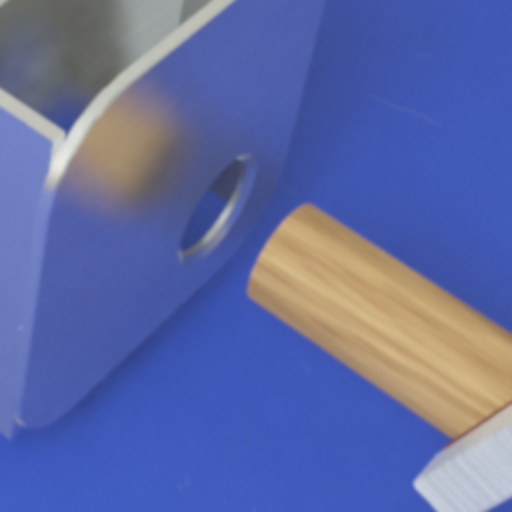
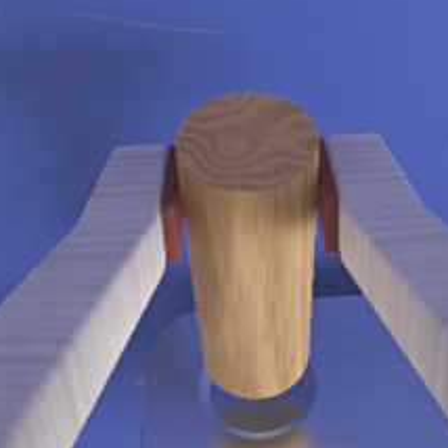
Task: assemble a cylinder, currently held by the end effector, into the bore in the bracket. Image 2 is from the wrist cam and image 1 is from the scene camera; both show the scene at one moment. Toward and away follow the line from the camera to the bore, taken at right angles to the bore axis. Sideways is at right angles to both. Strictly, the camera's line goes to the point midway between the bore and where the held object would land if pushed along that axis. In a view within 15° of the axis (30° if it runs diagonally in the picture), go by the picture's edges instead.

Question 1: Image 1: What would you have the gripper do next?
It's lined up and straight, so guide it straight in.
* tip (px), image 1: (281,251)
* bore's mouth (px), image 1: (218,210)
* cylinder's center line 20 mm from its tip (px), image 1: (375,314)
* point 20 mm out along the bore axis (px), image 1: (308,270)
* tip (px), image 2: (255,352)
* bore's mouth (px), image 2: (257,386)
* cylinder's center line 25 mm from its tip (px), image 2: (252,278)
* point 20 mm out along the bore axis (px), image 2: (254,336)
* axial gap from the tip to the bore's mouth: 14.0 mm
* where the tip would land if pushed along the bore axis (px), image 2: (257,386)
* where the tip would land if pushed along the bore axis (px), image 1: (218,210)
